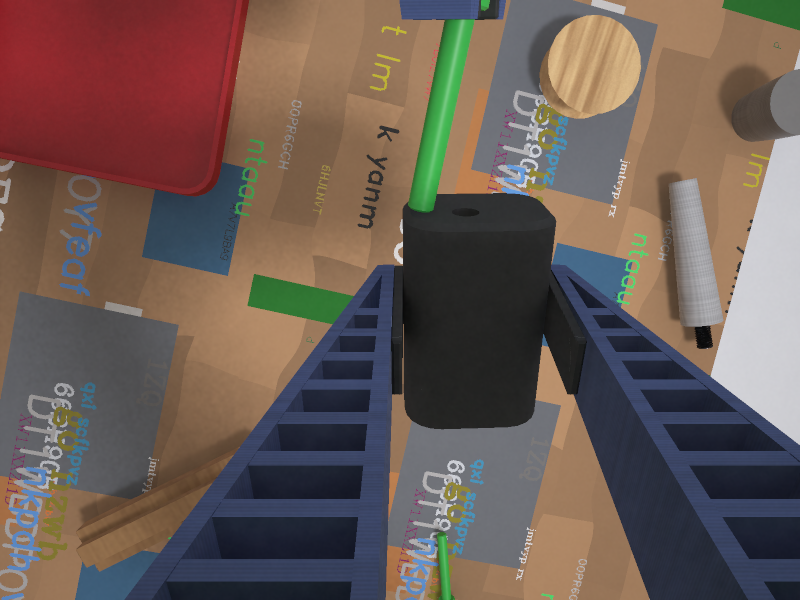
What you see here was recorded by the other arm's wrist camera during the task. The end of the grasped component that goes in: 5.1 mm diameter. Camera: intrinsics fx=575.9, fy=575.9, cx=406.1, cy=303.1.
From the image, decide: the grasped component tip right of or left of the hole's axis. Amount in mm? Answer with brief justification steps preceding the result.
Tip at (420, 209), hole at (465, 212)
Gap along the axis ≈ 0.6 mm
Pushed straight in, it lands at (420, 211)
Its miss has a component of 45.4 px left
Scale that way ≈ 5.13 px/mm
Offset = 45.4 / 5.13 = 8.8 mm
Answer: Left, 8.8 mm

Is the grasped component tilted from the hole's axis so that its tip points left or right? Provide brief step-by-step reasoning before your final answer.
Tip at (420, 209)
30 mm back along its center line: (454, 43)
If it were straight, that would be at (421, 40)
The difference has a component of 33.1 px right
At about 5.79 px/mm, that's 33.1 / 5.79 = 5.7 mm
Its back end leans asin(5.7 / 30) = 11° that way, so its tip points left
Answer: Left

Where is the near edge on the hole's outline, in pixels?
(465, 216)

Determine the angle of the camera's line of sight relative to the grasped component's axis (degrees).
75 degrees

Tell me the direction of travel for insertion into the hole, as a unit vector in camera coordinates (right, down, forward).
[0.00, 0.90, 0.44]

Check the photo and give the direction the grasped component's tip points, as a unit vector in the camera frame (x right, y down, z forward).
[-0.19, 0.89, 0.41]

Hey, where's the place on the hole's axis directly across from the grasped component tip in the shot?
(465, 209)
